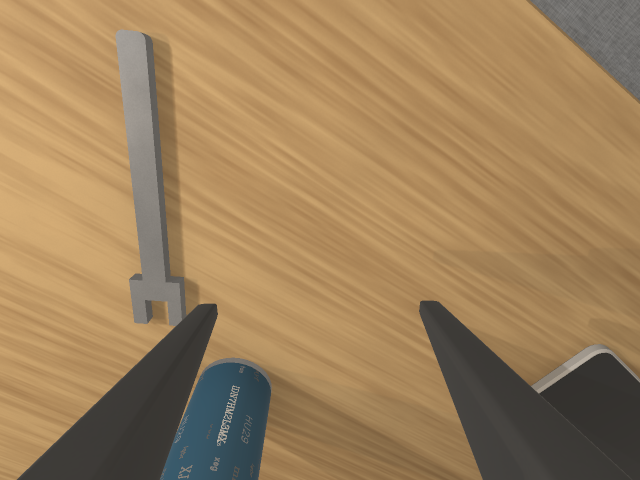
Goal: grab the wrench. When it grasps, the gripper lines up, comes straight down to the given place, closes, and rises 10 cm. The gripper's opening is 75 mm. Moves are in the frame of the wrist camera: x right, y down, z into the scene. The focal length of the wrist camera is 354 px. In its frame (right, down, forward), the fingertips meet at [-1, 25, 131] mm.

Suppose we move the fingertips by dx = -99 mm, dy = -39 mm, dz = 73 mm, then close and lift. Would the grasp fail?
No

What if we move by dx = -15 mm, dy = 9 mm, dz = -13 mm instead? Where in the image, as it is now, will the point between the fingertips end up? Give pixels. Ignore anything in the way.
[274, 343]

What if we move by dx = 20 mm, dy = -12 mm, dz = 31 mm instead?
[362, 269]

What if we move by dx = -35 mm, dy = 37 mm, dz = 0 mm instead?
[225, 407]

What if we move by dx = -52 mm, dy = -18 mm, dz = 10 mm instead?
[189, 258]
